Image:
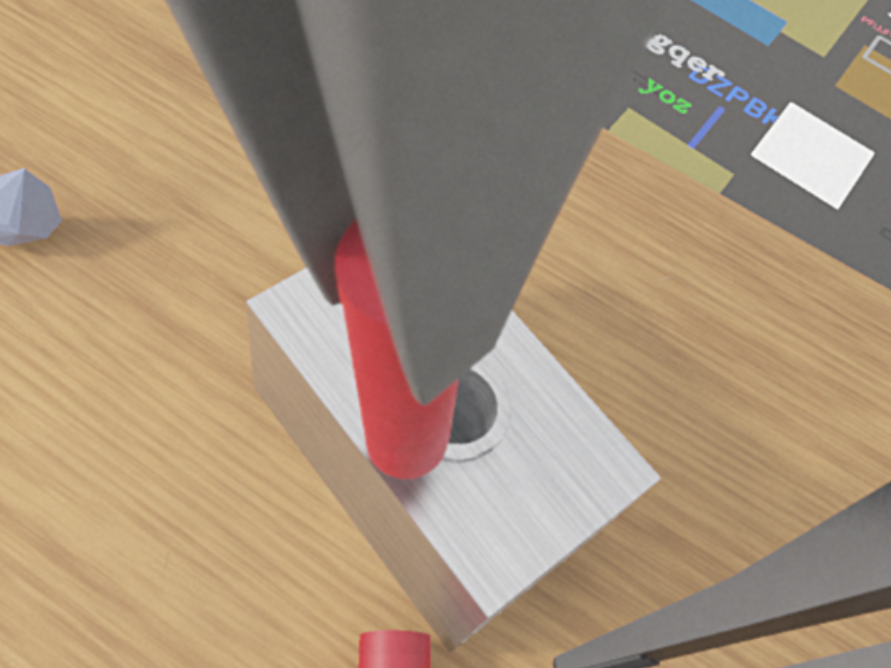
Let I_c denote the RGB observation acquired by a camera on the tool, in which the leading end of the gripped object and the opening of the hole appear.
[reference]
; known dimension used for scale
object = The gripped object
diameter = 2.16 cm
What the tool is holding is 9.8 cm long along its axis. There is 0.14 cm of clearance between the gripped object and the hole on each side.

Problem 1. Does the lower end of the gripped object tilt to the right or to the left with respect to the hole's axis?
right
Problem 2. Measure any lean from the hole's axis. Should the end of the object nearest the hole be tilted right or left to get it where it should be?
left
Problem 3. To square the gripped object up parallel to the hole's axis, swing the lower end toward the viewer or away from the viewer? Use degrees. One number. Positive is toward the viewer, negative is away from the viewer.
8.0
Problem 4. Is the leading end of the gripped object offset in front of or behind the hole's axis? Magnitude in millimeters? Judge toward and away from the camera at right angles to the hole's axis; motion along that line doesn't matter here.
in front, 19 mm
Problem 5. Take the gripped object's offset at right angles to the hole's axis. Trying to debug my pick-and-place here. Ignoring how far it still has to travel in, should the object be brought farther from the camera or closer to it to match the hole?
Farther
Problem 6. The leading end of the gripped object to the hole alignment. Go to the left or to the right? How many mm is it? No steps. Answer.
right, 9 mm
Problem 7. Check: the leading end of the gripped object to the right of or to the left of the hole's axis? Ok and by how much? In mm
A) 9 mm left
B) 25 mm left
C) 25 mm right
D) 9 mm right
A
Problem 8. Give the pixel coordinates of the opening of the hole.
(454, 403)
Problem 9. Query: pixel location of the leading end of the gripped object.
(406, 438)
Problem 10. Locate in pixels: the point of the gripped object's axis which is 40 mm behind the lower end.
(406, 386)
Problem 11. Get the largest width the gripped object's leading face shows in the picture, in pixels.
83 px
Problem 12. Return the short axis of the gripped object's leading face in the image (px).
80 px
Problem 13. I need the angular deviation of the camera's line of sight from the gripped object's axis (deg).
15.9°
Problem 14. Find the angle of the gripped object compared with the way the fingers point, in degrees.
0.0°
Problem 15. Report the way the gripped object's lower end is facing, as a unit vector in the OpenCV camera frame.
[0.00, 0.36, 0.93]
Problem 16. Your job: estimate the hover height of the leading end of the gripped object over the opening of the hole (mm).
10 mm
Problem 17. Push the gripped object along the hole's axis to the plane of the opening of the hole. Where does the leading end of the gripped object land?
(402, 452)
